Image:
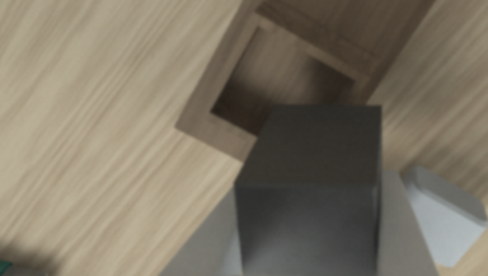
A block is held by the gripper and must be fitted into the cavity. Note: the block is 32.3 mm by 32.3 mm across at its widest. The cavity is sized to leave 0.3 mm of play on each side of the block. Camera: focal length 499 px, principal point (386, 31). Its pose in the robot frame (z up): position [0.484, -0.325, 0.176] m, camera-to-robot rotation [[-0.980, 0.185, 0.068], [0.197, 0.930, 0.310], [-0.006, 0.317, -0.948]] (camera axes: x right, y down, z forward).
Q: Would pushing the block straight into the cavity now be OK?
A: No. Roll the block 32 degrees clockwise, as seen from its rear end. Move the block 19.3 mm to the left and 12.6 mm toward the viewer. Then slide it straight in.
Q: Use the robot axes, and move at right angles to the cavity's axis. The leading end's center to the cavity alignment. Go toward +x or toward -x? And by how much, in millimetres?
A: 10.4 mm +x
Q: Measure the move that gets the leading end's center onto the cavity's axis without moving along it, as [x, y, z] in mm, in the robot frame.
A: [10.4, -20.5, 0.0]
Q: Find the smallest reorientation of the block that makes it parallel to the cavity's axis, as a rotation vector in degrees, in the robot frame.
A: [-1, -1, 0]
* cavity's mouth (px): (281, 96)
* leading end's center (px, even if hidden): (330, 150)
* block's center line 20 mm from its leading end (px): (321, 188)
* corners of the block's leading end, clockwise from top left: (278, 105), (379, 106), (380, 193), (284, 192)
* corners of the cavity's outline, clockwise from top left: (258, 25), (356, 80), (303, 161), (208, 112)
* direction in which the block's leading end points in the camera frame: [0.02, -0.30, 0.95]
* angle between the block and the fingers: 2 degrees
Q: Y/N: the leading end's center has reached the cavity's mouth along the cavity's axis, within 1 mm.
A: yes
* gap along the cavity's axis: 0.7 mm
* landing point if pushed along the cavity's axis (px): (331, 149)
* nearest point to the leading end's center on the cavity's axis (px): (281, 97)
